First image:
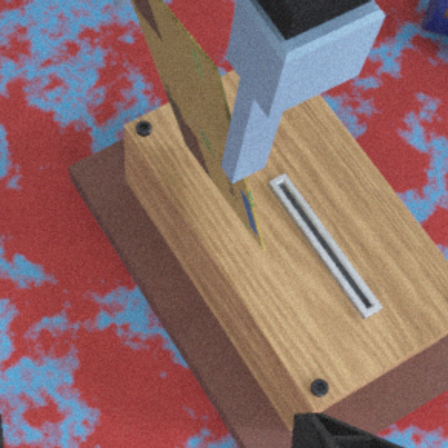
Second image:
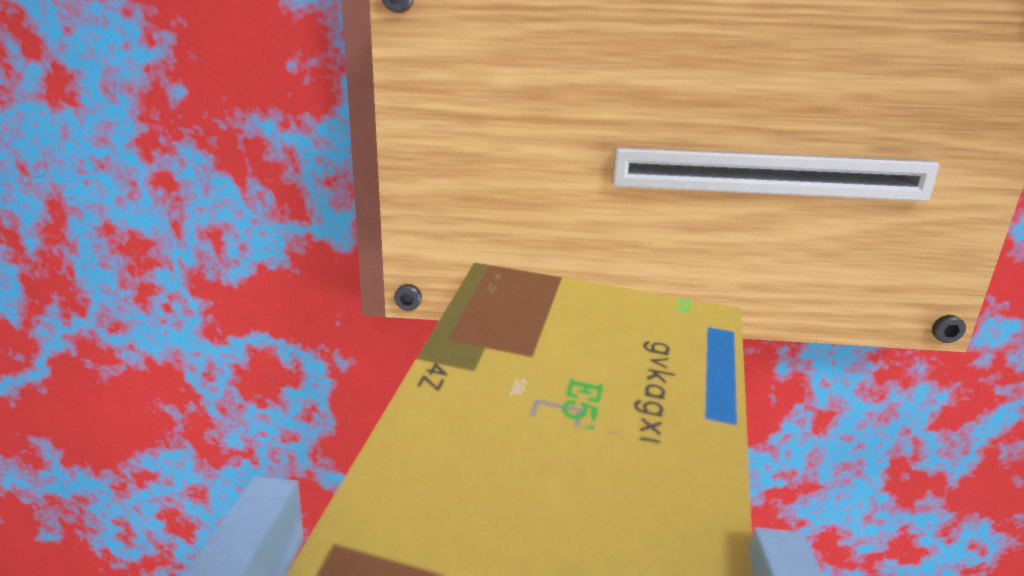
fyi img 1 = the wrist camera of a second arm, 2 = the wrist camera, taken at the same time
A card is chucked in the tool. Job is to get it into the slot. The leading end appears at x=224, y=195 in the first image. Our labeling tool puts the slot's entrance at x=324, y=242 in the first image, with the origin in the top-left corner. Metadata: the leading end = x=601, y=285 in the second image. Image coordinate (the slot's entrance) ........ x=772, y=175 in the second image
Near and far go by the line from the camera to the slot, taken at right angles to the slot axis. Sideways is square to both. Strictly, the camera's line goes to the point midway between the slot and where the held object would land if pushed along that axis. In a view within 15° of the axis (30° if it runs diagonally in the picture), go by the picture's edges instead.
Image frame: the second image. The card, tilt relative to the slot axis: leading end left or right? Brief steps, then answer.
Leading end at x=601, y=285
50 mm back along its center line: x=546, y=486
If it were straight, that would be at x=625, y=430
The difference has a component of 74.3 px left
At about 7.62 px/mm, that's 74.3 / 7.62 = 9.8 mm
Its back end leans asin(9.8 / 50) = 11° that way, so its leading end points right
Answer: right

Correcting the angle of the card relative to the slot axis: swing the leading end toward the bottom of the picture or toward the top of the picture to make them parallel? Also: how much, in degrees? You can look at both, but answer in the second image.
down, 13 degrees

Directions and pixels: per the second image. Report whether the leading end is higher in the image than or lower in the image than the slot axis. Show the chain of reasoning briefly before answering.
Leading end at x=601, y=285, slot at x=772, y=175
Gap along the axis ≈ 5.1 mm
Pushed straight in, it lands at x=600, y=276
Its miss has a component of 104.6 px toward the bottom of the picture
Scale that way ≈ 4.82 px/mm
Offset = 104.6 / 4.82 = 21.7 mm
Answer: lower

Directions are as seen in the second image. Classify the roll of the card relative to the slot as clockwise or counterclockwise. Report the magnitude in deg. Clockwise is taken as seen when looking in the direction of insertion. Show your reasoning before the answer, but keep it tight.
Across its leading end, its midline runs from x=480, y=264 to x=733, y=307
Matched to the slot, that would run from x=480, y=267 to x=733, y=304
So it's rolled about 2° clockwise
Answer: clockwise, 2 degrees
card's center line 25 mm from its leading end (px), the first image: x=210, y=153
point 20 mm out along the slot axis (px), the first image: x=340, y=214
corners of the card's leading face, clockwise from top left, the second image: x=480, y=262, x=733, y=305, x=732, y=309, x=480, y=266
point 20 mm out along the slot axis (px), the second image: x=812, y=200
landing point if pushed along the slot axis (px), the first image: x=222, y=202

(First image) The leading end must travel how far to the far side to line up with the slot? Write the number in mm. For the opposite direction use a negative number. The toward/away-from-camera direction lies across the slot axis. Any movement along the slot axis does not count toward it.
-0.5

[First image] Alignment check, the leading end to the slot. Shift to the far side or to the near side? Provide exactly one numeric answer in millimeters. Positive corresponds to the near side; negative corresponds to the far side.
0.5
